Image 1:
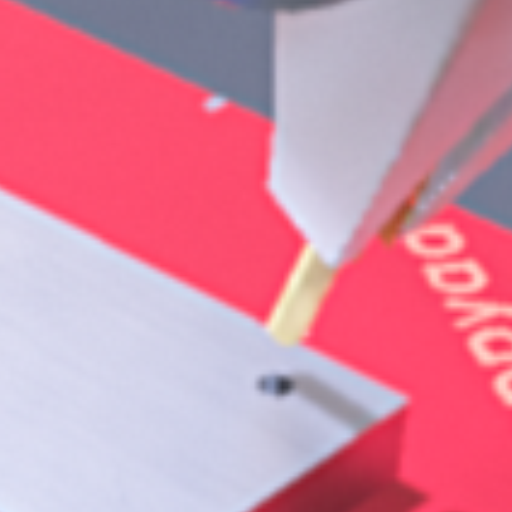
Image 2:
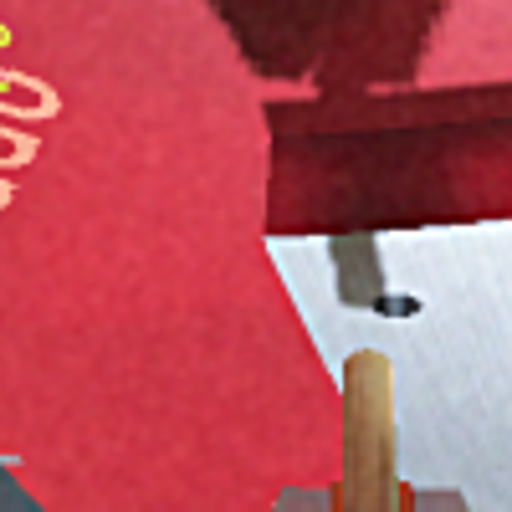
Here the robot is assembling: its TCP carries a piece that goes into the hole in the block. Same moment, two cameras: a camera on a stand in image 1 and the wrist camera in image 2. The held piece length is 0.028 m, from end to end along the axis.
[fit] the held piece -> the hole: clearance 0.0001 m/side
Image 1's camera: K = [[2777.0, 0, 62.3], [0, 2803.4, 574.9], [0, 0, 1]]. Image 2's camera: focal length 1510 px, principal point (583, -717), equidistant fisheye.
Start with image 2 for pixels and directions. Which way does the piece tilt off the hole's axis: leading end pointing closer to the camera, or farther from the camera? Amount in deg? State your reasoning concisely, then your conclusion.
If it were straight, the piece would be seen about 63° from end-on
It's seen about 40° from end-on
Its back end leans 63 - 40 = 23° closer to the camera, so its leading end points farther from the camera
Answer: farther, 23°

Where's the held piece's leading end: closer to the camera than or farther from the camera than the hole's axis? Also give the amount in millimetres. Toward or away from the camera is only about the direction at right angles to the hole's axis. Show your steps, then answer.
Image 2: leading end at (368, 366), hole at (396, 305)
Image 1: leading end at (285, 330), hole at (276, 385)
Let g be the gap along the axis, d the offset away from image 2's camera, and s the offset to the right in image 2
s ≈ -2.3 mm
In image 2 it looks 5.4 mm out along the axis: 0.87 g + 0.5 d = 5.4
In image 1 it looks 0.5 mm across the axis (right is positive): -0.68 d - 0.73 s = 0.5
Solving: g = 5.2 mm, d = 1.7 mm
Answer: farther, 1.7 mm

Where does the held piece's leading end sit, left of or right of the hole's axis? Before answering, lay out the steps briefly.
Leading end at (368, 366), hole at (396, 305)
Gap along the axis ≈ 5.3 mm
Pushed straight in, it lands at (368, 314)
Its miss has a component of 28.0 px left
Scale that way ≈ 12.09 px/mm
Offset = 28.0 / 12.09 = 2.3 mm
Answer: left

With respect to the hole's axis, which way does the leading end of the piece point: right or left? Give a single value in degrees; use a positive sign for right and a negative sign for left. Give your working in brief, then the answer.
Leading end at (368, 366)
10 mm back along its center line: (369, 444)
If it were straight, that would be at (368, 471)
The difference has a component of 1.8 px right
At about 13.13 px/mm, that's 1.8 / 13.13 = 0.1 mm
Its back end leans asin(0.1 / 10) = 1° that way, so its leading end points left
Answer: -1
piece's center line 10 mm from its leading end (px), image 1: (314, 275)
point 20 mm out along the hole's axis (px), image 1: (290, 227)
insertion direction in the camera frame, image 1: [-0.03, 0.78, 0.62]
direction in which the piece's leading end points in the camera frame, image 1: [-0.24, 0.52, 0.82]
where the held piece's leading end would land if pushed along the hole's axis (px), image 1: (281, 370)

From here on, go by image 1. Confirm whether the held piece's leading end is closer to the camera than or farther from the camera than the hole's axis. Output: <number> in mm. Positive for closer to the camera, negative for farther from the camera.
-2.8

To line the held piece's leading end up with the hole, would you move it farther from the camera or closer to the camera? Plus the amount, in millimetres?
closer, 2.8 mm

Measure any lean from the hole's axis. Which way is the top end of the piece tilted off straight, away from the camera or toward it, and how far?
Toward the camera, 17 degrees

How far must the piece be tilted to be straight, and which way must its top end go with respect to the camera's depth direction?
17 degrees, top end away from the camera
